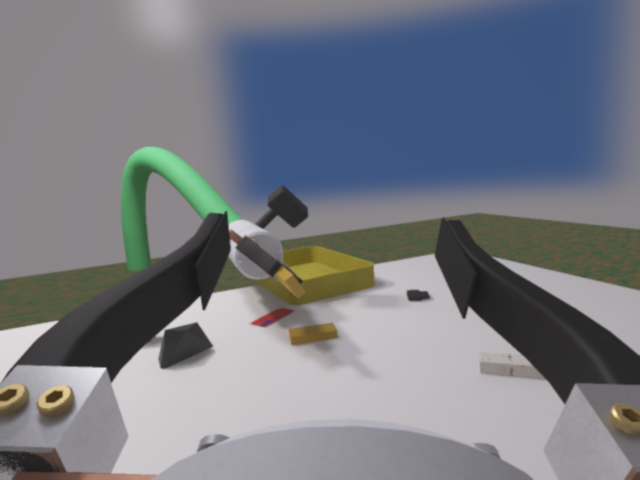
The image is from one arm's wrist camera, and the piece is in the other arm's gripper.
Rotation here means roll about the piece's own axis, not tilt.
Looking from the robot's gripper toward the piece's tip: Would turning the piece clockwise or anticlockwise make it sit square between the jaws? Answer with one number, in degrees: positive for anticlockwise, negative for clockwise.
-15.3
